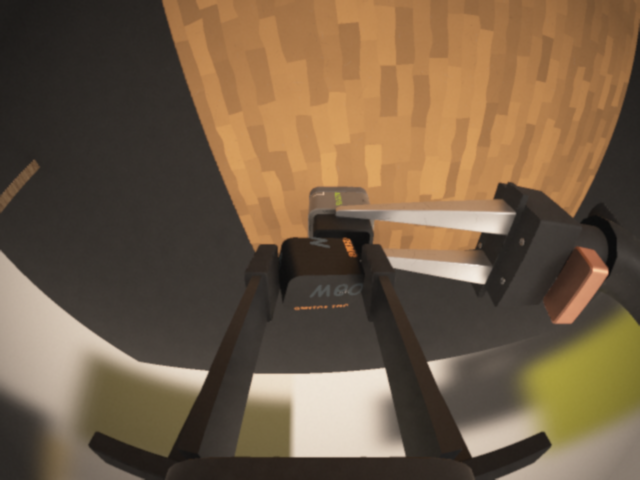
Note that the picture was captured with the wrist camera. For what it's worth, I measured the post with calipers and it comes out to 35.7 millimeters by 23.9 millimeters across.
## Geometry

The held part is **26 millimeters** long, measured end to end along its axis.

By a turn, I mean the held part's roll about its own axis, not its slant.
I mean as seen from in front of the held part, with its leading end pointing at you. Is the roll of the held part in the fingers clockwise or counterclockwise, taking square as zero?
counterclockwise

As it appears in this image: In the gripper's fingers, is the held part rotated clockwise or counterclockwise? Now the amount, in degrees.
clockwise, 15 deg

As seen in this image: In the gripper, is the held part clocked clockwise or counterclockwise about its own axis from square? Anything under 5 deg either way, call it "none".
clockwise

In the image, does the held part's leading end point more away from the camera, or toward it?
away

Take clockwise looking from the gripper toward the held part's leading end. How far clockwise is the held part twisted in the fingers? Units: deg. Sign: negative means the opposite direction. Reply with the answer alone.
15
